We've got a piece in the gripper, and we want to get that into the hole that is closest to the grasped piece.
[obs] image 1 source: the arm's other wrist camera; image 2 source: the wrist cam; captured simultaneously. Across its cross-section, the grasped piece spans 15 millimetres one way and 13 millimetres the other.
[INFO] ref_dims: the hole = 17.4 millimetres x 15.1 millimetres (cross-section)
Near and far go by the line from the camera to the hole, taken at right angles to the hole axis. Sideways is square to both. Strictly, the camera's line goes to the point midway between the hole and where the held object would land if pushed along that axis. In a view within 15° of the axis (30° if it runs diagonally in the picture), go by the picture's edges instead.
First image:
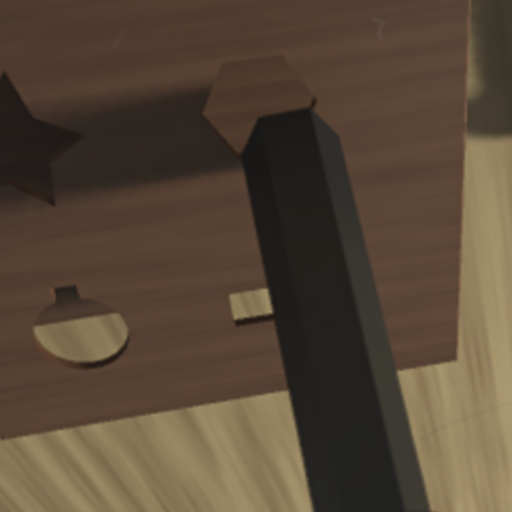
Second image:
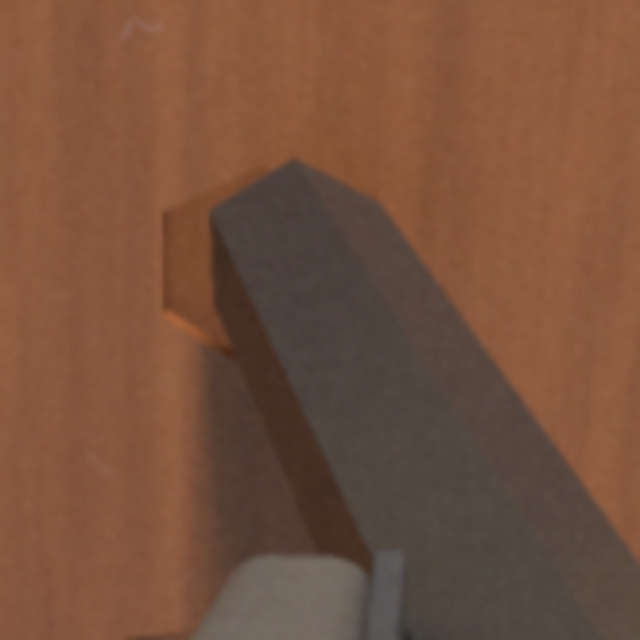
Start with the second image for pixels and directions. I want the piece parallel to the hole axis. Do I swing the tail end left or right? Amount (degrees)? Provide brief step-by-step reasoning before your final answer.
Tip at [296, 252]
50 mm back along its center line: [444, 517]
If it were straight, that would be at [210, 515]
The difference has a component of 222.3 px right
At about 17.99 px/mm, that's 222.3 / 17.99 = 12.4 mm
Its tail end leans asin(12.4 / 50) = 14° that way, so its tip points left
Final answer: 14° left
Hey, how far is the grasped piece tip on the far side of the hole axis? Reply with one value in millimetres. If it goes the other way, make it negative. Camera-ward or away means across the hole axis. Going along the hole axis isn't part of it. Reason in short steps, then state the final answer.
The second image: tip at [296, 252], hole at [259, 272]
The first image: tip at [289, 145], hole at [259, 109]
Let g be the gap along the axis, d the offset away from the second image's camera, and s the offset to the right in the second image
s ≈ 2.2 mm
In the second image it looks -2.5 mm out along the axis: 0.32 g + 0.95 d - 0.02 s = -2.5
In the first image it looks 5.6 mm out along the axis: 0.5 g - 0.32 d + 0.81 s = 5.6
Solving: g = 4.9 mm, d = -4.2 mm
Final answer: -4.2
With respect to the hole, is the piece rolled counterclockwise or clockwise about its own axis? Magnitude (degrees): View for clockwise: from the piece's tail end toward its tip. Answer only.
3° counterclockwise
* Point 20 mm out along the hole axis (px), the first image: [278, 188]
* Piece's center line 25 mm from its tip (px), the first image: [321, 284]
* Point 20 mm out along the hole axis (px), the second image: [227, 356]
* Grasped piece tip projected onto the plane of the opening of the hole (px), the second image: [302, 234]
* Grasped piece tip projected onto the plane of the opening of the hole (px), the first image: [285, 127]
